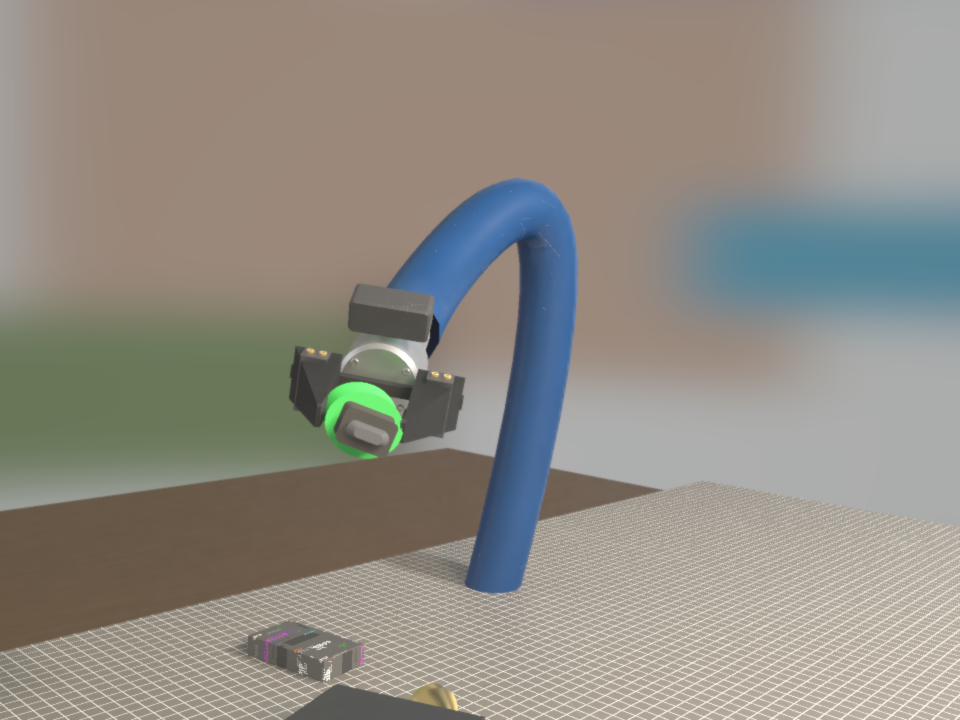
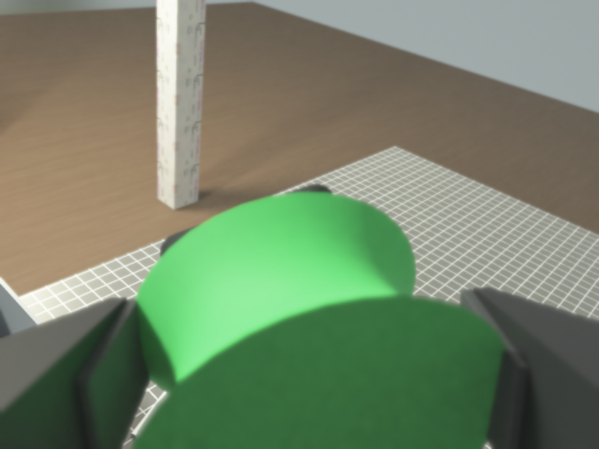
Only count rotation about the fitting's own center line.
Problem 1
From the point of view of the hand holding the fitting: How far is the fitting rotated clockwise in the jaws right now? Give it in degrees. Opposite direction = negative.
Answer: -14
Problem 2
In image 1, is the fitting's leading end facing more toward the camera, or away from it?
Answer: toward
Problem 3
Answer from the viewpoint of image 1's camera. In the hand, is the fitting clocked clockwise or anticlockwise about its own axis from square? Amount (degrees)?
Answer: 14° clockwise
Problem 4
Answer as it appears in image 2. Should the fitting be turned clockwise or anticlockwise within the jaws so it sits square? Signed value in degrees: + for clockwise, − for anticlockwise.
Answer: 14
